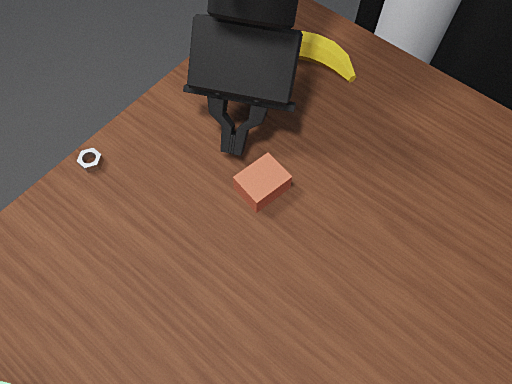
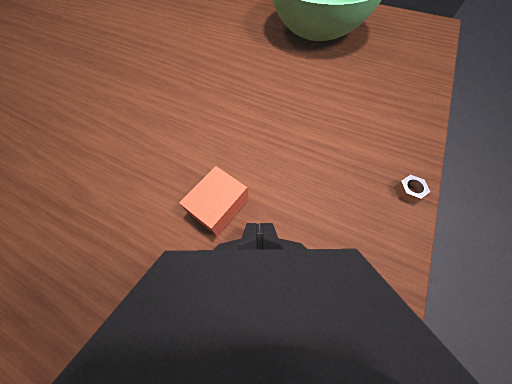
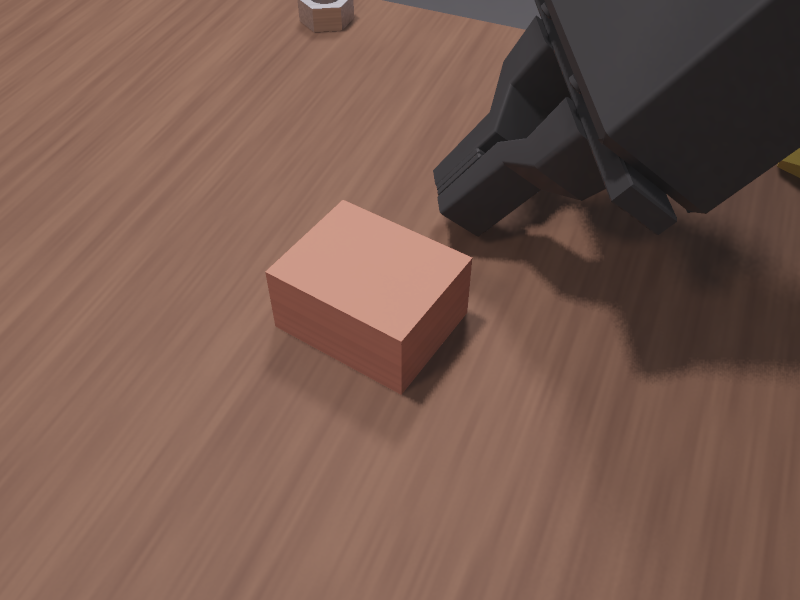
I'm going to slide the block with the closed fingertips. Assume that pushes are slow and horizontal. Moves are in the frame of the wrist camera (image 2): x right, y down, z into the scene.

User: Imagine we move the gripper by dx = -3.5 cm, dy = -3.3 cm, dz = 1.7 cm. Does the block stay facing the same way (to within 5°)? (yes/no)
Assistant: no
